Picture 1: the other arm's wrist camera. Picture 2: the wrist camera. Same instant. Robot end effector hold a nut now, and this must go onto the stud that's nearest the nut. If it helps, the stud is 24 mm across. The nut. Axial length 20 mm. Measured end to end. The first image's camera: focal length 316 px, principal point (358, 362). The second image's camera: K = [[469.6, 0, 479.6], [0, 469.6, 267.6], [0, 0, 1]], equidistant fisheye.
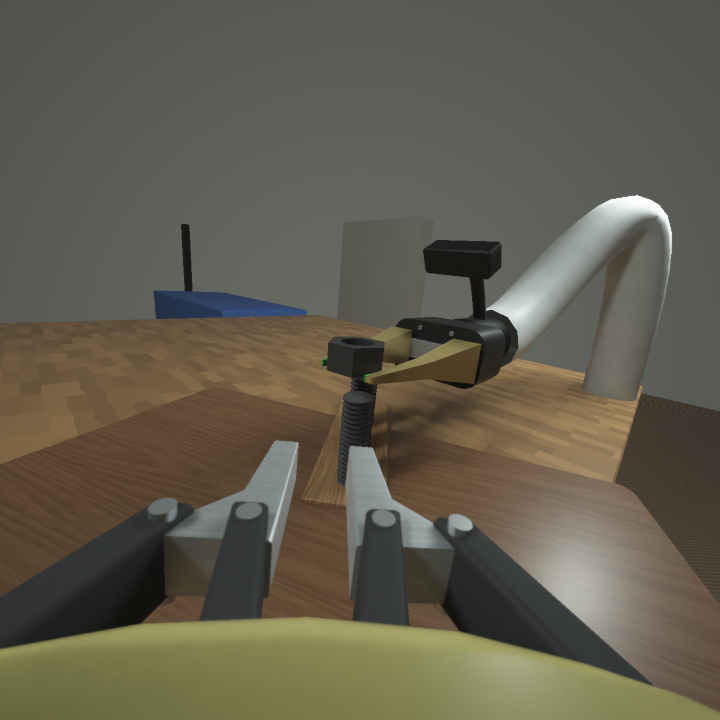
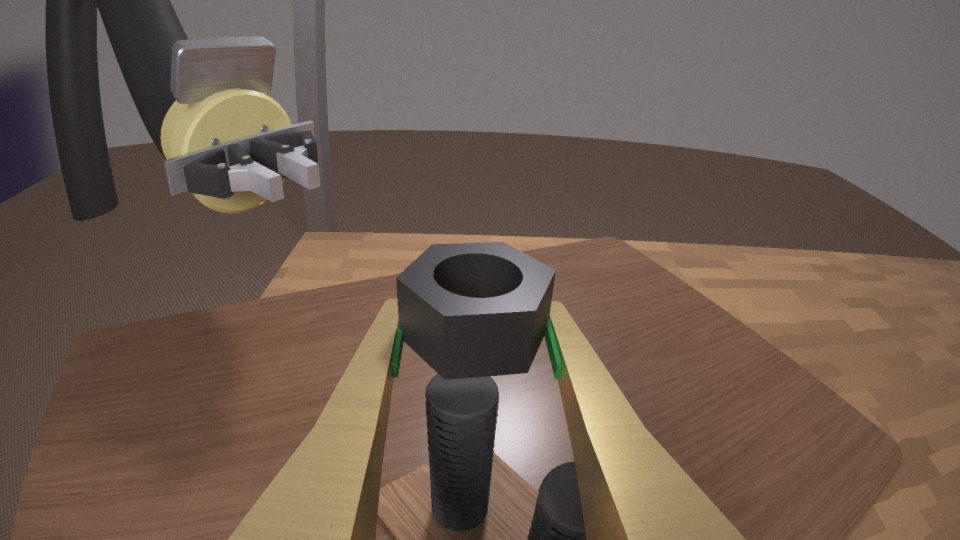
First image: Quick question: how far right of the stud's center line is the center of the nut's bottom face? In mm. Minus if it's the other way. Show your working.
Lower end at (355, 369), stud at (358, 396)
Gap along the axis ≈ 20.4 mm
Pushed straight on, it lands at (353, 395)
Its miss has a component of 5.5 px left
Scale that way ≈ 1.34 px/mm
Offset = 5.5 / 1.34 = 4.1 mm
Answer: -4.1
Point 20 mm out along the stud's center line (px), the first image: (360, 370)
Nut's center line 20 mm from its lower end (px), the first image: (357, 342)
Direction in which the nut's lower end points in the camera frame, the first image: [-0.08, 0.96, 0.26]
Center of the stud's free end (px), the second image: (462, 389)
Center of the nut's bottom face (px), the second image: (475, 334)
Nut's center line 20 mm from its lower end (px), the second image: (478, 275)
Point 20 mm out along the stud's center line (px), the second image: (463, 339)
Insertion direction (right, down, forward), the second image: [-0.04, 0.88, 0.48]
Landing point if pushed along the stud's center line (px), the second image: (473, 384)
